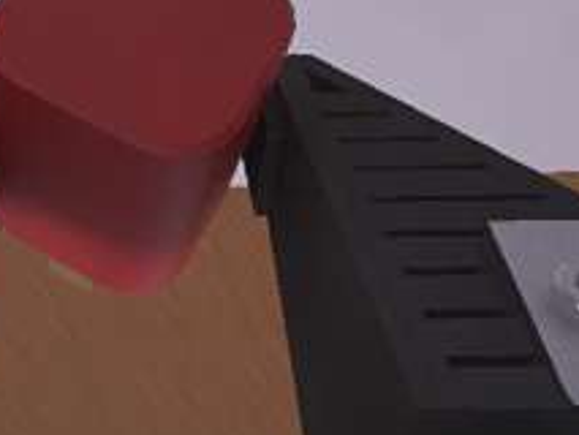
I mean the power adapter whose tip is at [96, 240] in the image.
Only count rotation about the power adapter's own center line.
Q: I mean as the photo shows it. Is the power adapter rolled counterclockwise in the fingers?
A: no
